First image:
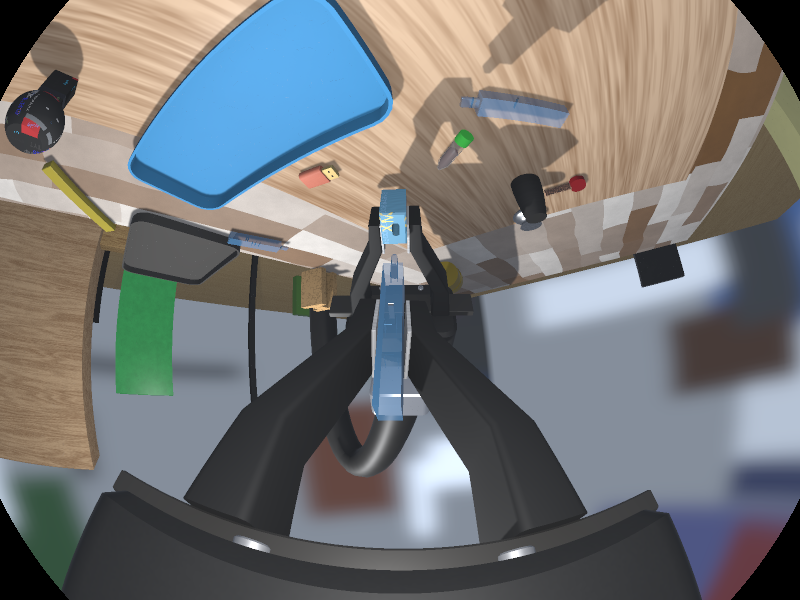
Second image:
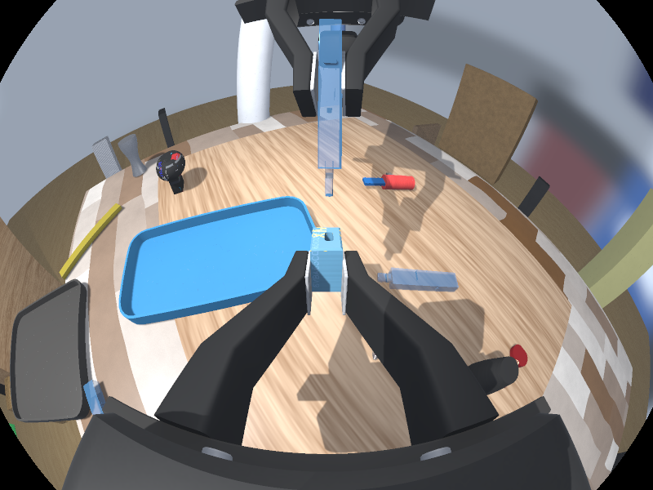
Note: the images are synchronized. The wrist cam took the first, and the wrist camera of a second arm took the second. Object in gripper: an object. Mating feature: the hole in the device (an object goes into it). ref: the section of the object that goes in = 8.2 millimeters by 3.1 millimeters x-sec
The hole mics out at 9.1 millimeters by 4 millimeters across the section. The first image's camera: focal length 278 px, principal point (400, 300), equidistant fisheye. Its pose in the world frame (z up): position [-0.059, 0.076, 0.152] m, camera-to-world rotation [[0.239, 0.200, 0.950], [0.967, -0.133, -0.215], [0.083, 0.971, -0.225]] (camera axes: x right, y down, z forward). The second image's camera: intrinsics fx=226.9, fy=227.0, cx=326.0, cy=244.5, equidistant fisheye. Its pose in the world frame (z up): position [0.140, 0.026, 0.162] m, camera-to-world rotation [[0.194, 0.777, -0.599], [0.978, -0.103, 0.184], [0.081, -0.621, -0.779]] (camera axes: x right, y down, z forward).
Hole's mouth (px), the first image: (395, 229)
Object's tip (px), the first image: (394, 260)
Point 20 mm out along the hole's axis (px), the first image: (394, 255)
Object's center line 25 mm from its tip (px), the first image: (393, 296)
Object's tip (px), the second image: (329, 195)
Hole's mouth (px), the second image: (328, 236)
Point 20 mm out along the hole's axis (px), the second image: (329, 195)
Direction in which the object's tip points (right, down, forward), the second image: [-0.01, 0.93, 0.37]
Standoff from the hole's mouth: 20.8 mm
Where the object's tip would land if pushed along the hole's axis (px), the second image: (328, 238)
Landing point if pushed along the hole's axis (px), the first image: (395, 232)

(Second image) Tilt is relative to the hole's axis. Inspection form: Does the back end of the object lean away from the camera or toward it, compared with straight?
The back end leans 7.5° away from the camera.

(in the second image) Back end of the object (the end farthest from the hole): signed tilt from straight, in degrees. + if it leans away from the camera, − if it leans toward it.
7.5°

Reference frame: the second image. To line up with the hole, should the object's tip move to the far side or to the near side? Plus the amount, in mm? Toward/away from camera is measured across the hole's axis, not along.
Far side, 2.3 mm

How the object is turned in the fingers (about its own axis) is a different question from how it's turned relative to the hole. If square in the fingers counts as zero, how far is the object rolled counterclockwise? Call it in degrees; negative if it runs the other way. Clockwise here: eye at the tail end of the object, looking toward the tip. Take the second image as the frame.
5.6
